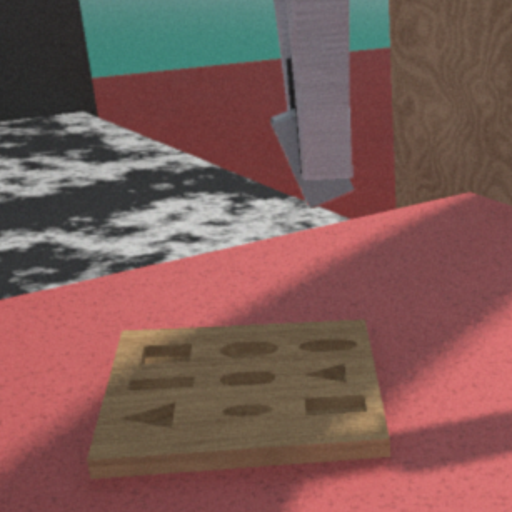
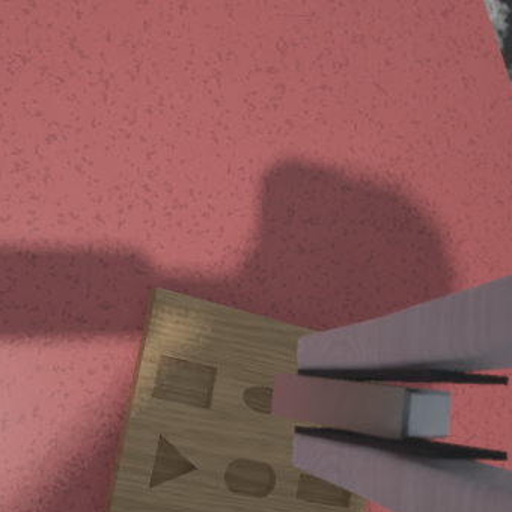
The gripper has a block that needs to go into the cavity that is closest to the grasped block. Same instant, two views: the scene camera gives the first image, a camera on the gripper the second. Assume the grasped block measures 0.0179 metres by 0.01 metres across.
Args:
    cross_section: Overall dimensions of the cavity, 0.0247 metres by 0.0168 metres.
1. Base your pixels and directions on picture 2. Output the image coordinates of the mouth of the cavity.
(185, 382)

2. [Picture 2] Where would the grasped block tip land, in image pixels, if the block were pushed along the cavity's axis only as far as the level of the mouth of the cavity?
(175, 385)

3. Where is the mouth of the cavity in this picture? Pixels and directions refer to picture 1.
(335, 404)

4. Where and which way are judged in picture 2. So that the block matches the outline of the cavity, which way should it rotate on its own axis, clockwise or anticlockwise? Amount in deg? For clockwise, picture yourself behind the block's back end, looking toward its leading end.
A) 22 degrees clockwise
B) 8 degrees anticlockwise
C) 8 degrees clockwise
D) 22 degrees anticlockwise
C

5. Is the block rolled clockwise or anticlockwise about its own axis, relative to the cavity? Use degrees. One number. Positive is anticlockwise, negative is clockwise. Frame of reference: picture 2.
8

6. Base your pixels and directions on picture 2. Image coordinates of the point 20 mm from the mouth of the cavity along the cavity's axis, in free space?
(205, 383)

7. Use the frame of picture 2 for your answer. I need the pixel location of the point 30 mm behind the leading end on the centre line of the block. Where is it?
(410, 412)

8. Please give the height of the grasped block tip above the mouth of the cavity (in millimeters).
86.3 mm

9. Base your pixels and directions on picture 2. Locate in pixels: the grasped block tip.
(294, 394)

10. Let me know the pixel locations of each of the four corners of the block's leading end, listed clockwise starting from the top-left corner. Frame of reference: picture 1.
(309, 204), (348, 188), (352, 192), (313, 208)

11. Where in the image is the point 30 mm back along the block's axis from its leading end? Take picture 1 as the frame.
(298, 122)

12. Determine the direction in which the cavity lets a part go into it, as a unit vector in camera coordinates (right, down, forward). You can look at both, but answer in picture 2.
[-0.32, 0.06, 0.94]

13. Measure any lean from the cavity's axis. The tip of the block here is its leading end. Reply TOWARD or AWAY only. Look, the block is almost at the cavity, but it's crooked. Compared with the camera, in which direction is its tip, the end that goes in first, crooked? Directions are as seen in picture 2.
TOWARD

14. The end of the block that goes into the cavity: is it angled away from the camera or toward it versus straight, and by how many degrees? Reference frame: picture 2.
Toward the camera, 19°

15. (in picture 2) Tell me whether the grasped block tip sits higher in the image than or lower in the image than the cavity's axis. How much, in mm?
Lower, 1.5 mm

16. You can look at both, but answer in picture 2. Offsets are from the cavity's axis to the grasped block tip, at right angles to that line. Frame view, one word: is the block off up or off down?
down

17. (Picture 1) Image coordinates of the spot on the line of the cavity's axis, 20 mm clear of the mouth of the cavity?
(332, 360)

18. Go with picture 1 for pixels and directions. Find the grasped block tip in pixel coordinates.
(330, 198)

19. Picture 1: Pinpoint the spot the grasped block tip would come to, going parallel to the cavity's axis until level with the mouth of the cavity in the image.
(344, 402)

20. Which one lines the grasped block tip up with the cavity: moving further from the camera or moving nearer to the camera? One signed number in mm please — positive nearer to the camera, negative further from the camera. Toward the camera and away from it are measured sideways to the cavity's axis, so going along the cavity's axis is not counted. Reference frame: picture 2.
-3.9

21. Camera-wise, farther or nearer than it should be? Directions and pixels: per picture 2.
Nearer

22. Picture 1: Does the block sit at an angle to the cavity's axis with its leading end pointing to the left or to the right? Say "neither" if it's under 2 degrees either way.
Right

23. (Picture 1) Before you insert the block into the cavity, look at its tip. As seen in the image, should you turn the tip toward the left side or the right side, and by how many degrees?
The left side, 20 degrees
